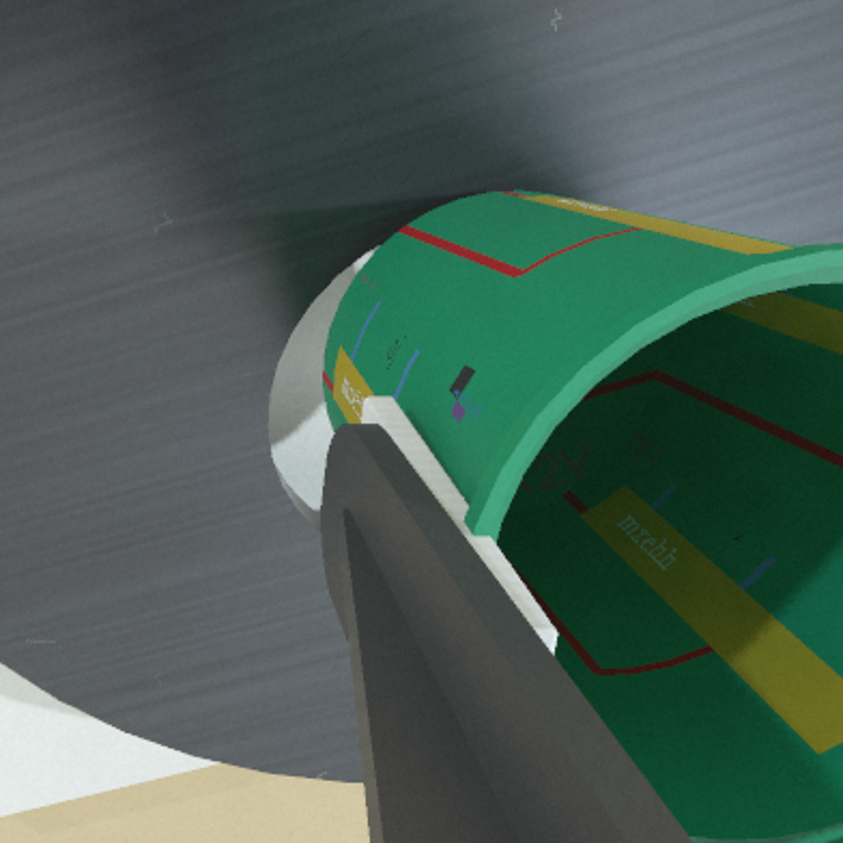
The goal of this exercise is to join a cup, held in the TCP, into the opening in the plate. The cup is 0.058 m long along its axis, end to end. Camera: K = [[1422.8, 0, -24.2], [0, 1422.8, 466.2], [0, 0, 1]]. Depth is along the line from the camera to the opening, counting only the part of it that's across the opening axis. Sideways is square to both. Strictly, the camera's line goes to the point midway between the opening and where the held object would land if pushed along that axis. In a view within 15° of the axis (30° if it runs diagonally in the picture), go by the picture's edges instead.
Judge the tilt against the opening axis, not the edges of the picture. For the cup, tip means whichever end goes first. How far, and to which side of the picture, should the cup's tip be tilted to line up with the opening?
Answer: 6° to the right
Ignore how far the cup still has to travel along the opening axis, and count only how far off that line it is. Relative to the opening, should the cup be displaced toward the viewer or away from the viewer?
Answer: Away from the viewer
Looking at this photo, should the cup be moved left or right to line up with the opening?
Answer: It should be moved left.
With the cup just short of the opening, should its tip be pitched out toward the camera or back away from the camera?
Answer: Out toward the camera
